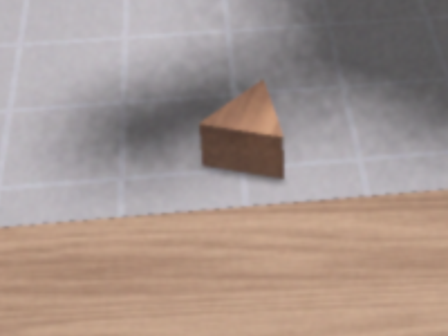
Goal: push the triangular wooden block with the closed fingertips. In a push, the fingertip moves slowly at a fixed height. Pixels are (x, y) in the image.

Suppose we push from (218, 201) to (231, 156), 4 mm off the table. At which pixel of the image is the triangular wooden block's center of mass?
(249, 133)

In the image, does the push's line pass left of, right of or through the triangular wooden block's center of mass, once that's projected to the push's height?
Left of it

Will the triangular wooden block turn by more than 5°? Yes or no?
Yes
